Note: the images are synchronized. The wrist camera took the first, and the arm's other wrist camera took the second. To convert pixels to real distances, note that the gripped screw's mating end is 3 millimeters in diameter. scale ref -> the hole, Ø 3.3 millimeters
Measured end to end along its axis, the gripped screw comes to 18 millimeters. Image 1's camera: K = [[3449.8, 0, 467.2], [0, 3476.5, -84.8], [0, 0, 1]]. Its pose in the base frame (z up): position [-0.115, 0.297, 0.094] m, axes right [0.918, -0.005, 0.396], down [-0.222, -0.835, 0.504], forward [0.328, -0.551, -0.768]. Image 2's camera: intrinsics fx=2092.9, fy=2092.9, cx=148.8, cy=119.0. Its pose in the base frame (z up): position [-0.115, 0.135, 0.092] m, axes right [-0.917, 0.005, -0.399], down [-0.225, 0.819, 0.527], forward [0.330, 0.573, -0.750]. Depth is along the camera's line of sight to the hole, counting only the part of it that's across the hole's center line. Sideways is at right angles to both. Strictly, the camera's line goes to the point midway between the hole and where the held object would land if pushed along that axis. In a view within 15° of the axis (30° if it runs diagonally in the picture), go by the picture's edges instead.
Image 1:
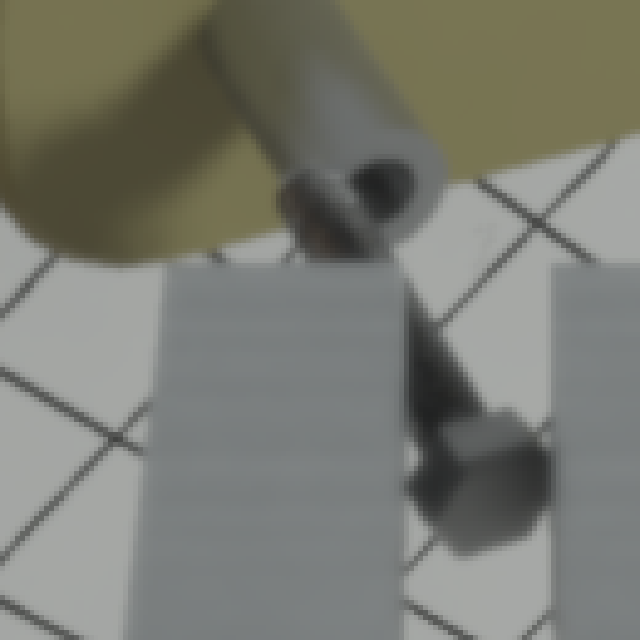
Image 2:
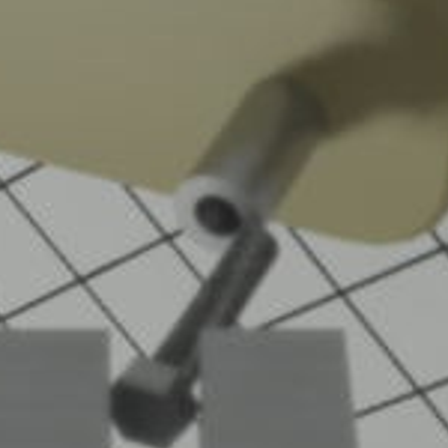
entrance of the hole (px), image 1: [377, 193]
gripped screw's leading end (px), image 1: [309, 191]
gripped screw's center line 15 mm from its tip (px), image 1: [464, 450]
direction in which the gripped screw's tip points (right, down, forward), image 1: [-0.40, -0.54, 0.74]
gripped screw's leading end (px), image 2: [258, 244]
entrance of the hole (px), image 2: [217, 216]
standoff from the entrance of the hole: 0 mm
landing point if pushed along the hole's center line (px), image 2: [259, 242]
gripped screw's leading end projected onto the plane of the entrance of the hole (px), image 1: [307, 187]

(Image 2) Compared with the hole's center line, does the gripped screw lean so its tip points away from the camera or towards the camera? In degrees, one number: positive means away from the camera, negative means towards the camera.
2

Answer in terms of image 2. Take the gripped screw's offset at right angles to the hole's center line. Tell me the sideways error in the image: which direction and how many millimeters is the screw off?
Right, 3 mm

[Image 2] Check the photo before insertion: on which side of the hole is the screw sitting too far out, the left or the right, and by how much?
The right, 3 mm

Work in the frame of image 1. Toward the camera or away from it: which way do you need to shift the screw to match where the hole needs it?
Away

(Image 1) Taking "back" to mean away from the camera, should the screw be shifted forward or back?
back
